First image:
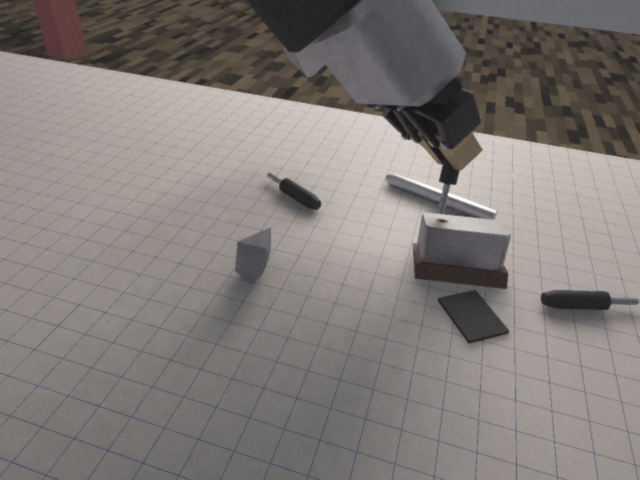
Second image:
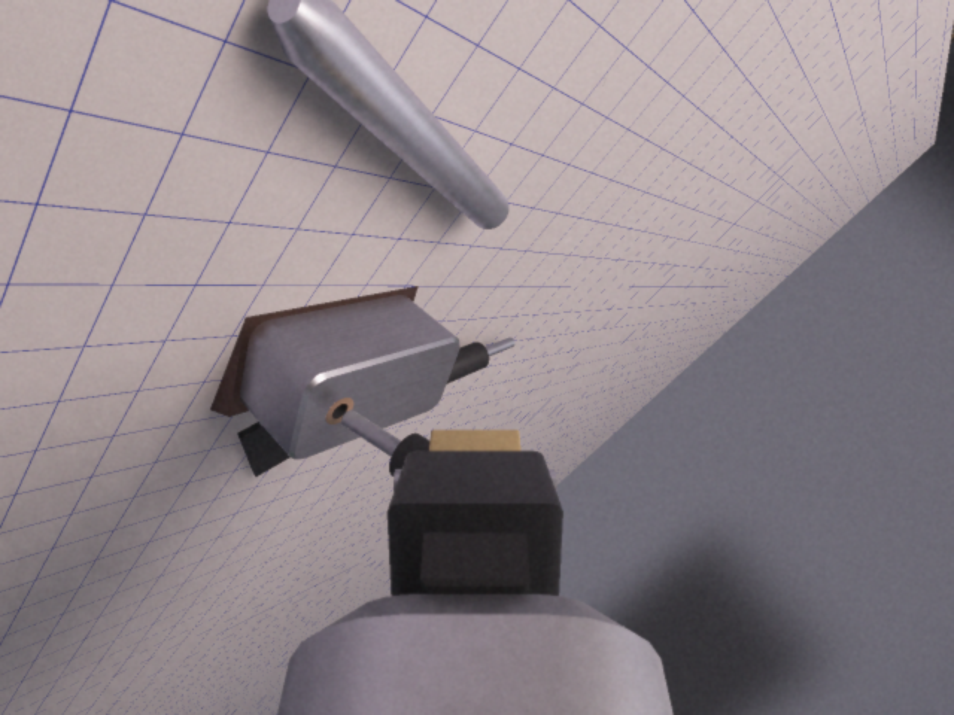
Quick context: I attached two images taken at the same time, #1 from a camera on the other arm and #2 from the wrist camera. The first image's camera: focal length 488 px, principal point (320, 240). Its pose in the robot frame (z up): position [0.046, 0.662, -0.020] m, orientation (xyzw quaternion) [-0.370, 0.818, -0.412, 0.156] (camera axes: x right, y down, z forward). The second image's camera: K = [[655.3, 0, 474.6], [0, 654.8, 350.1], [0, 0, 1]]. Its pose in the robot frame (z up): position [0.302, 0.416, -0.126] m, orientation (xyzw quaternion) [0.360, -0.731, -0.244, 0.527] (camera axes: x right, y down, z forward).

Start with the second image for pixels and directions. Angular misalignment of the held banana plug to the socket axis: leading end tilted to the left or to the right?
left
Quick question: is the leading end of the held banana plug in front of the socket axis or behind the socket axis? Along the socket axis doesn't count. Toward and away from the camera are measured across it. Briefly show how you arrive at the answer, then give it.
The second image: leading end at (346, 416), socket at (339, 411)
The first image: leading end at (440, 213), socket at (442, 220)
Let g be the gap along the axis, d the offset away from the second image's camera, and s the offset to the right in the second image
s ≈ 0.1 mm
In the second image it looks 1.9 mm out along the axis: 0.84 g + 0.54 d = 1.9
In the first image it looks 4.1 mm out along the axis: 0.94 g - 0.2 d + 0.27 s = 4.1
Solving: g = 3.8 mm, d = -2.4 mm
Answer: in front
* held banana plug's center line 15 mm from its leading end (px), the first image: (446, 188)
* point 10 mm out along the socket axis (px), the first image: (445, 204)
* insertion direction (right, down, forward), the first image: [-0.08, 0.91, 0.40]
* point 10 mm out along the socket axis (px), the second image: (367, 438)
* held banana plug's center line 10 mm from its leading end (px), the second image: (378, 437)
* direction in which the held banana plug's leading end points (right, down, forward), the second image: [-0.78, -0.39, 0.48]
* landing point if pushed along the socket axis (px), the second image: (336, 406)
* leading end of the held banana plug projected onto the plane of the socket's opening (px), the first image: (439, 219)
